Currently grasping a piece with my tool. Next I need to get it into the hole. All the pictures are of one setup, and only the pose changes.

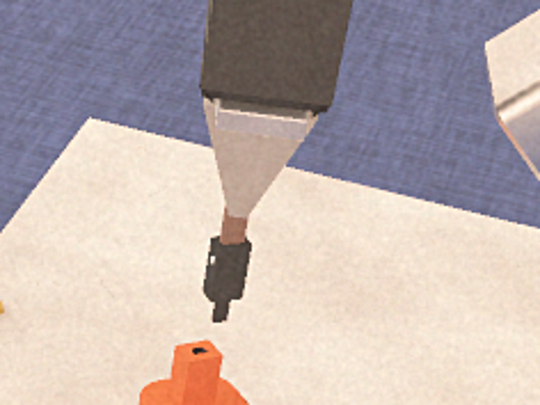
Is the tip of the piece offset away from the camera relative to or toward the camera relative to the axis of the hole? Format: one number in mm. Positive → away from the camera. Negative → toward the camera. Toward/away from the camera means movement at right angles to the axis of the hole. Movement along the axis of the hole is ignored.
2.4

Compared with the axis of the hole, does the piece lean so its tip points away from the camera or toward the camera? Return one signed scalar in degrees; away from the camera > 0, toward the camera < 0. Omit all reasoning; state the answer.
0
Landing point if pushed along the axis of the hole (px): (212, 348)

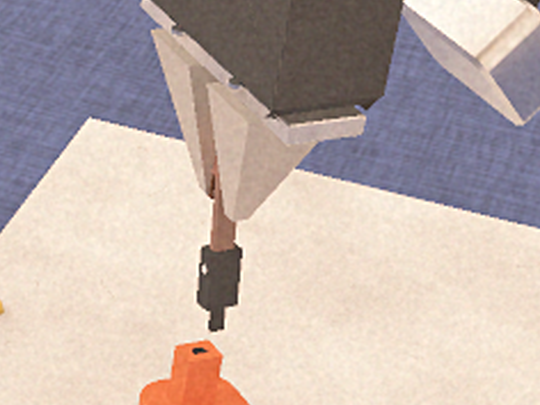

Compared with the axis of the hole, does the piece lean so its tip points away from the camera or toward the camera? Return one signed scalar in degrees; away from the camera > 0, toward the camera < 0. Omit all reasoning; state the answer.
-2
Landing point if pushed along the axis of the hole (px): (210, 351)

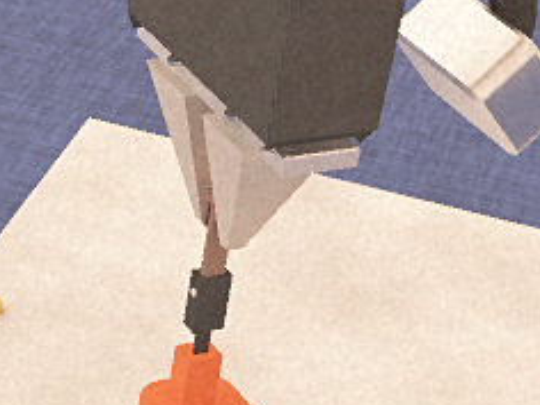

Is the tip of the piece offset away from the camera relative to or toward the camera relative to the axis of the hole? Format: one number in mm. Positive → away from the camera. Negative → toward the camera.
0.0

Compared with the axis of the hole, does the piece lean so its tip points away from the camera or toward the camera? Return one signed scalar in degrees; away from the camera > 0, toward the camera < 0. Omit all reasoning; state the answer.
0
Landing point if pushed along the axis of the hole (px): (199, 350)

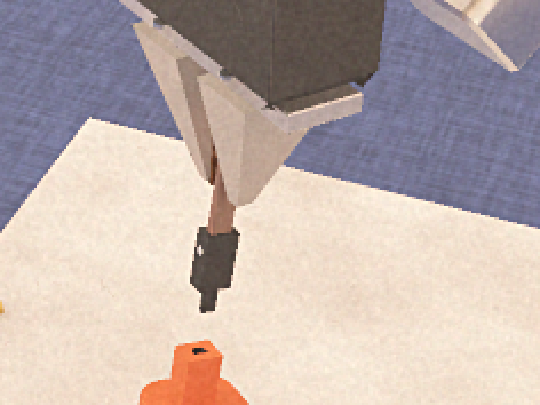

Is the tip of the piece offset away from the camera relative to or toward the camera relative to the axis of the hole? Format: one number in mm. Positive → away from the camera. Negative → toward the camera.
-0.1

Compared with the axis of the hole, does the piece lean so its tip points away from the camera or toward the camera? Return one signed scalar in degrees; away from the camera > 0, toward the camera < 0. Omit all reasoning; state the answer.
0
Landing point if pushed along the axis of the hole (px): (198, 350)
